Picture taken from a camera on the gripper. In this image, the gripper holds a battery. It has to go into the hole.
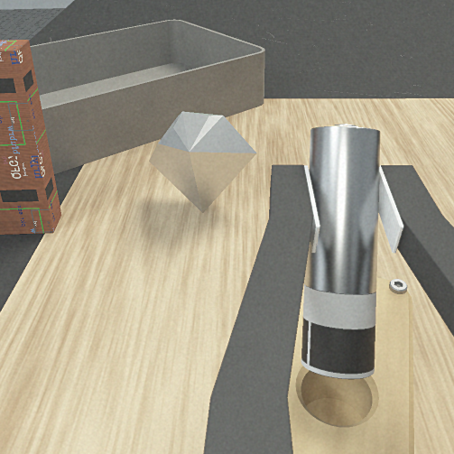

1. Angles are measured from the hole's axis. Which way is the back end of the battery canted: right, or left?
It's canted left.

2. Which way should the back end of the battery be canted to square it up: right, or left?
It should be canted right.

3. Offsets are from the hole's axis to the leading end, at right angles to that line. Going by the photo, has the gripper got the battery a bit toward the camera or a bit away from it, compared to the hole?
A bit toward the camera, 2.0 mm.

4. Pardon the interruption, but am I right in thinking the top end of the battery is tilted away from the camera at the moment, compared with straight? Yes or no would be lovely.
Yes

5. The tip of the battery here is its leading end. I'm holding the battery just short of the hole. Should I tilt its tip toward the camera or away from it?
Away from the camera.
